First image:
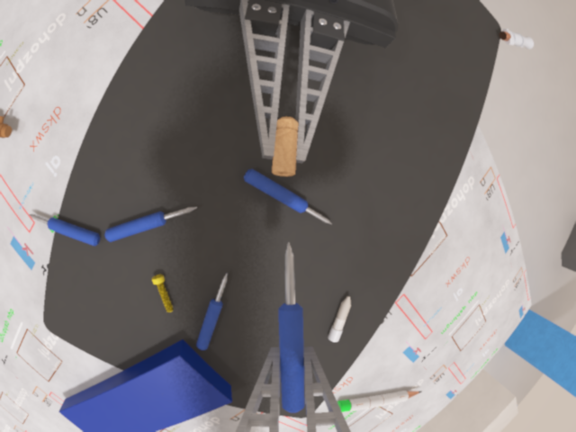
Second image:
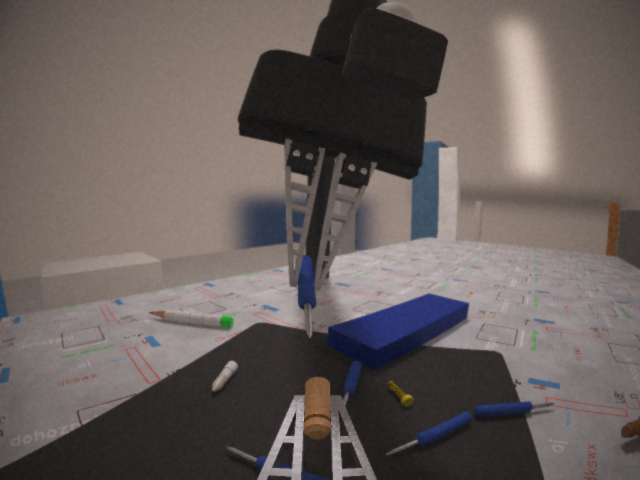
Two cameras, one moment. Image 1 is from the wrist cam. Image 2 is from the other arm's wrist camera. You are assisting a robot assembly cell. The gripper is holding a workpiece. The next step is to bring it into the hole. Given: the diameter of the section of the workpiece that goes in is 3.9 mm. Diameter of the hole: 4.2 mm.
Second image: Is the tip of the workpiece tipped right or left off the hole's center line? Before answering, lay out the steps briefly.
Tip at (309, 337)
50 mm back along its center line: (305, 279)
If it were straight, that would be at (312, 284)
The difference has a component of 6.8 px left
At about 1.67 px/mm, that's 6.8 / 1.67 = 4.1 mm
Its tail end leans asin(4.1 / 50) = 5° that way, so its tip points right
Answer: right
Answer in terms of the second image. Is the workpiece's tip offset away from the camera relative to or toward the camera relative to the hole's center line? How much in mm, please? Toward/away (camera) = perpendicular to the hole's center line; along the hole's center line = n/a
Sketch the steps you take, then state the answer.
The second image: tip at (309, 337), hole at (317, 384)
The first image: tip at (288, 242), hole at (283, 173)
Let g be the gap along the axis, d the offset away from the second image's camera, and s the offset to the right in the second image
s ≈ -3.8 mm
In the second image it looks 21.4 mm out along the axis: 0.75 g - 0.66 d - 0.01 s = 21.4
In the first image it looks 26.5 mm out along the axis: 0.97 g + 0.23 d - 0.04 s = 26.5
Solving: g = 27.4 mm, d = -1.2 mm
Answer: toward, 1.2 mm
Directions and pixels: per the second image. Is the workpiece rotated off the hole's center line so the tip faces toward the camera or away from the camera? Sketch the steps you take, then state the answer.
Tip at (309, 337)
50 mm back along its center line: (305, 279)
If it were straight, that would be at (312, 284)
The difference has a component of 5.1 px toward the camera
At about 1.46 px/mm, that's 5.1 / 1.46 = 3.5 mm
Its tail end leans asin(3.5 / 50) = 4° that way, so its tip points away from the camera
Answer: away
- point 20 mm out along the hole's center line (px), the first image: (280, 223)
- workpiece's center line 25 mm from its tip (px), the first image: (290, 305)
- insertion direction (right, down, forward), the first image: [0.07, -1.00, 0.06]
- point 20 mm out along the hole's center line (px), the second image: (318, 350)
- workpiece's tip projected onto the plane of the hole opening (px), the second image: (308, 382)
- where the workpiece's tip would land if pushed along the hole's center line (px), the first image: (293, 174)
